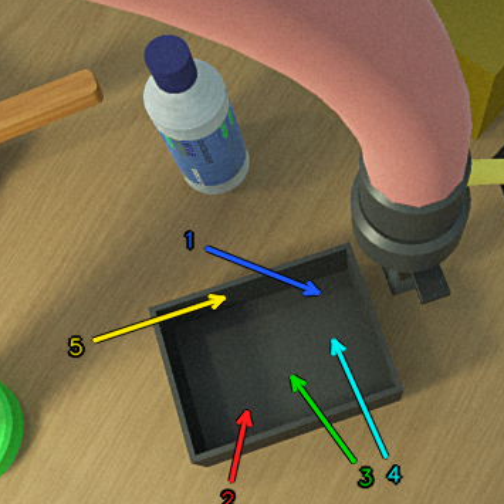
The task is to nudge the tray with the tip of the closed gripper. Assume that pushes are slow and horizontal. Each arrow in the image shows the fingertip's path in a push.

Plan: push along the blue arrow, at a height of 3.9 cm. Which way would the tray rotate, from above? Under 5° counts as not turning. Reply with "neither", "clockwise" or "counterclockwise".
clockwise

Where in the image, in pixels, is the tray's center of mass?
(279, 357)

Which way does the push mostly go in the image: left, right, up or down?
right

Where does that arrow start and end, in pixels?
From (207, 248) to (317, 292)
